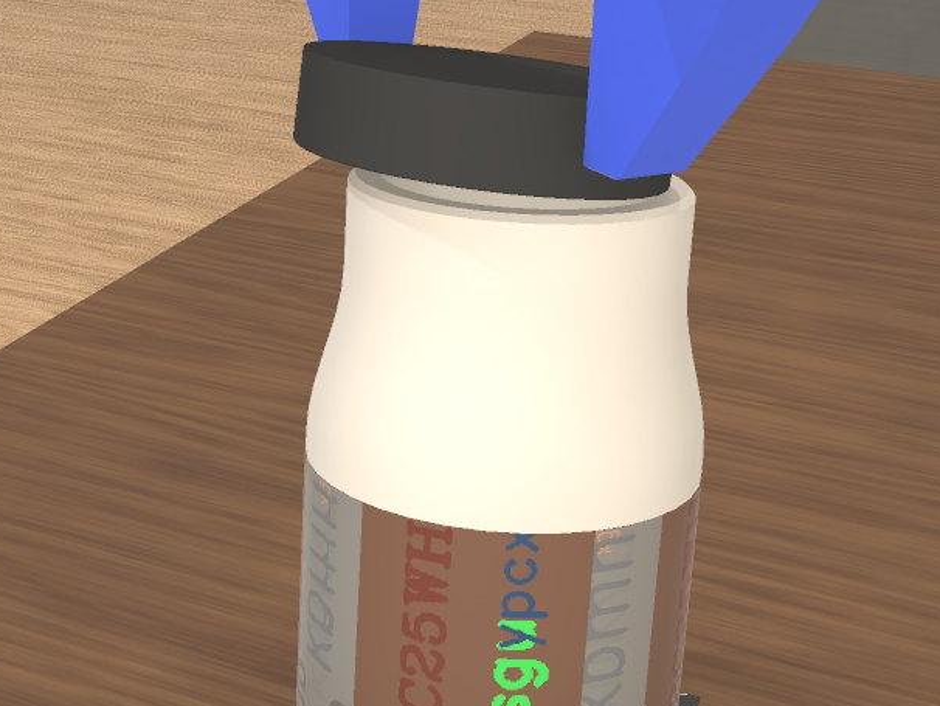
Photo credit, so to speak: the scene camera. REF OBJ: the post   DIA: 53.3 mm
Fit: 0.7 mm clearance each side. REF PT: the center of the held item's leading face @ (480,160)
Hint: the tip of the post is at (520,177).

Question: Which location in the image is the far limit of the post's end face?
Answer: (521,146)
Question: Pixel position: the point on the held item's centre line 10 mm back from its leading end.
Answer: (489,95)
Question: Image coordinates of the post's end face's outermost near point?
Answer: (520,213)
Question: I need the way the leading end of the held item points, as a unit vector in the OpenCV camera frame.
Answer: [-0.12, 0.96, 0.24]
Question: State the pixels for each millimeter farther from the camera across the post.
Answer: 1.3
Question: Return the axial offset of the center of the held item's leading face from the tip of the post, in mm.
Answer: 2.7
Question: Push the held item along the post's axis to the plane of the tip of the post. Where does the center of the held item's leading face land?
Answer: (479,178)
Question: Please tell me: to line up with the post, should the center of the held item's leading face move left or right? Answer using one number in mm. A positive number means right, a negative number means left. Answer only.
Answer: 6.3
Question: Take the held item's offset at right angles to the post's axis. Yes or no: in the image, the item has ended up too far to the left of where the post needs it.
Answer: Yes
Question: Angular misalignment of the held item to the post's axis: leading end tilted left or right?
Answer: left
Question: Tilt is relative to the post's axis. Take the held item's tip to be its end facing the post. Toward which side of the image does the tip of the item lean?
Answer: Left
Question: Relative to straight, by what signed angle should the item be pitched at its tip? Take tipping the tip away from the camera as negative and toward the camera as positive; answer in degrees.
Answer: -3°
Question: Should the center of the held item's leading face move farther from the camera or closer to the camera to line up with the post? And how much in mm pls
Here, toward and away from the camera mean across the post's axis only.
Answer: 2.5 mm farther
